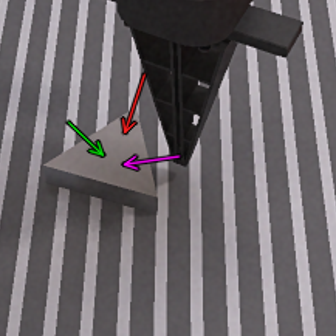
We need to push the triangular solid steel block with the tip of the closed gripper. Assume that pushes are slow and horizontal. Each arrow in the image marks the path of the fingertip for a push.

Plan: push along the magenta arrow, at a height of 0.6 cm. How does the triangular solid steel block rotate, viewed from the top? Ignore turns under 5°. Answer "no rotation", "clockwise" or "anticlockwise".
no rotation
